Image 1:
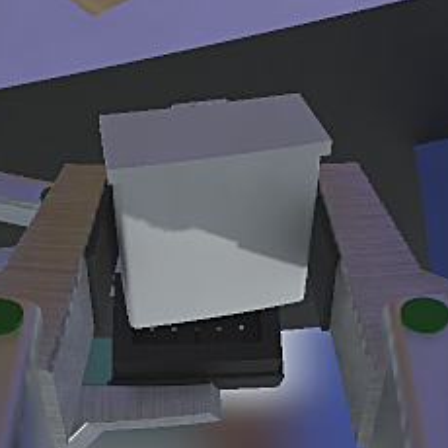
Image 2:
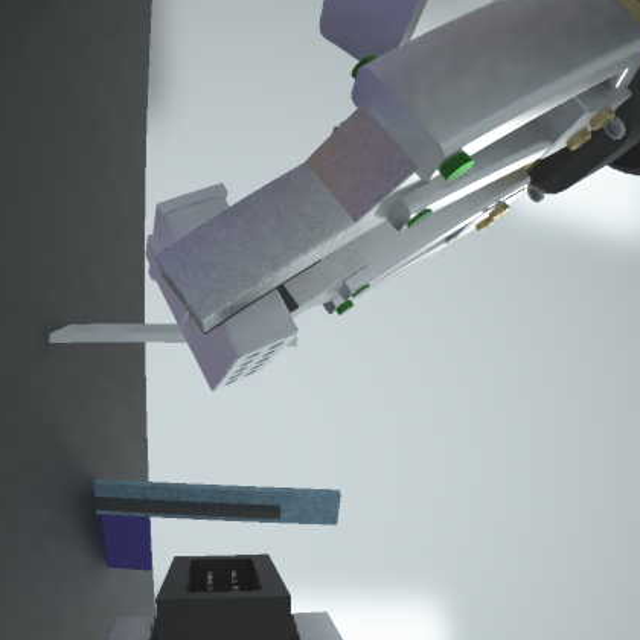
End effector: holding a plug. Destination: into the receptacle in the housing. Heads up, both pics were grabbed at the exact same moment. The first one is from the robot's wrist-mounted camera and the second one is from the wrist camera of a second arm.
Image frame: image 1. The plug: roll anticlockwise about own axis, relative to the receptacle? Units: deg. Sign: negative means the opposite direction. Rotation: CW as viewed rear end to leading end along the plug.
11
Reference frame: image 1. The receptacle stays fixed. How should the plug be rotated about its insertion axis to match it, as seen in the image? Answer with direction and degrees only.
clockwise 11 degrees
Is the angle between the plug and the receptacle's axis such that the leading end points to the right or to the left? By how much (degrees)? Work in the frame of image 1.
0 deg
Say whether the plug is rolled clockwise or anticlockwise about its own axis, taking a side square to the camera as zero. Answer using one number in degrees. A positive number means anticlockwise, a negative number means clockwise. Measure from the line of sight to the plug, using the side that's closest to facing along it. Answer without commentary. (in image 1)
13
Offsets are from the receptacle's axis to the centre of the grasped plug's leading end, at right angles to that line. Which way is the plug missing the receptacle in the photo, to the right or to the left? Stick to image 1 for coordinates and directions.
It's missing it to the right.
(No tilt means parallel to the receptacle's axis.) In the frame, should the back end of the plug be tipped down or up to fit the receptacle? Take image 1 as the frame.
down
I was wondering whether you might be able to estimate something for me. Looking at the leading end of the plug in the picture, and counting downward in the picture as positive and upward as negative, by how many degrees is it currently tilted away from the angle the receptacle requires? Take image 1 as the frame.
+25°
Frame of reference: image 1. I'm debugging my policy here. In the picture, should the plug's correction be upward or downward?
Upward
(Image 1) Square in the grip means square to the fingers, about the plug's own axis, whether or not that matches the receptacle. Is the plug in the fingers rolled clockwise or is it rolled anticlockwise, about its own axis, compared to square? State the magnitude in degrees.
13 deg anticlockwise
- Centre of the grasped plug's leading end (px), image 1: (211, 289)
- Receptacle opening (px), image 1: (196, 316)
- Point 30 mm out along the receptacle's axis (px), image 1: (194, 262)
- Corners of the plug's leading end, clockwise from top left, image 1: (120, 274), (281, 250), (305, 301), (130, 330)
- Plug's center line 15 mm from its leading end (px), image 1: (211, 209)
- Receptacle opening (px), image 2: (222, 573)
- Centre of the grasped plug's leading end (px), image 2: (251, 365)
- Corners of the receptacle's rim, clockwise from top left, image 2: (191, 559), (251, 558), (262, 590), (183, 592)
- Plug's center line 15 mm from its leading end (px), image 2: (211, 289)
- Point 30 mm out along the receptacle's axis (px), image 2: (217, 388)
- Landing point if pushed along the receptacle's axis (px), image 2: (256, 569)
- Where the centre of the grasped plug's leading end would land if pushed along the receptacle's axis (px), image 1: (209, 345)
